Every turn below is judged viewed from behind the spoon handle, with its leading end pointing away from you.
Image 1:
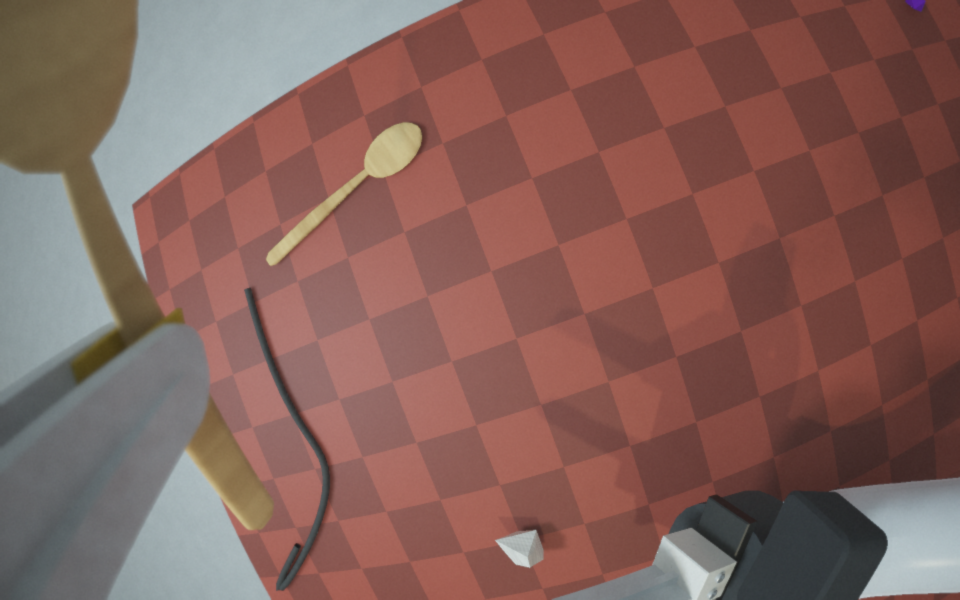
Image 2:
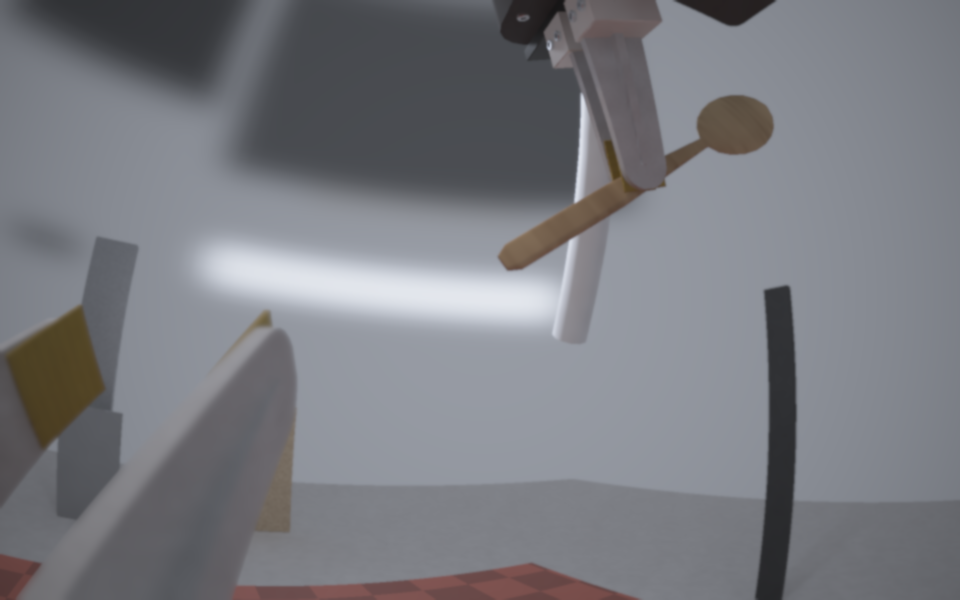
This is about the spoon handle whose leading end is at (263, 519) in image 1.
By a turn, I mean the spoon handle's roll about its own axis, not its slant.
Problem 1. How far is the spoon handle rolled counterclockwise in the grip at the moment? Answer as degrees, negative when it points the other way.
-27
